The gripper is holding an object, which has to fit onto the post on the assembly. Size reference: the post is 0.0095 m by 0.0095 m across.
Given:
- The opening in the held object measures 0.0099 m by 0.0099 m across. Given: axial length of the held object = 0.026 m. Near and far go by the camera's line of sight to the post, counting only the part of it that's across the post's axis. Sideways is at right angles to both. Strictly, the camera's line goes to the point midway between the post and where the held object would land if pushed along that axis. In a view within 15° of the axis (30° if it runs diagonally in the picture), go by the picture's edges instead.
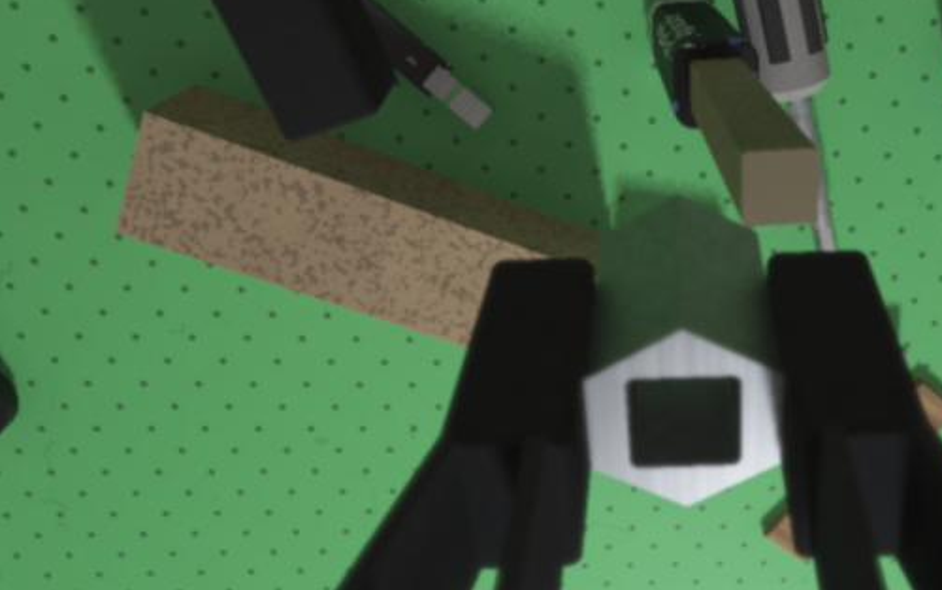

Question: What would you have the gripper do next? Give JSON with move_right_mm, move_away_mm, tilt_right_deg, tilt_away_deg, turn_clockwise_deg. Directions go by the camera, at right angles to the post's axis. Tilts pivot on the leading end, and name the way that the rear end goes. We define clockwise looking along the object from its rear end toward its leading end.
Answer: {"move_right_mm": 14.4, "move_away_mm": 0.5, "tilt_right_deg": 7, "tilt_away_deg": -5, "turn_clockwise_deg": 0}
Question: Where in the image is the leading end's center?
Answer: (680, 272)
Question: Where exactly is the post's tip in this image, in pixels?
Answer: (780, 188)
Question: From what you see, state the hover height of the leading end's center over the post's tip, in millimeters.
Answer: 13.0 mm
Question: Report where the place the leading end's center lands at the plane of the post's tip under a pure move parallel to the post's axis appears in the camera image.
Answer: (670, 231)
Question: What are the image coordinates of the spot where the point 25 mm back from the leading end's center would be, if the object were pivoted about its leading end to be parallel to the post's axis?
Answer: (707, 384)
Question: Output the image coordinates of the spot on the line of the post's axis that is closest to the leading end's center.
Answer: (803, 224)
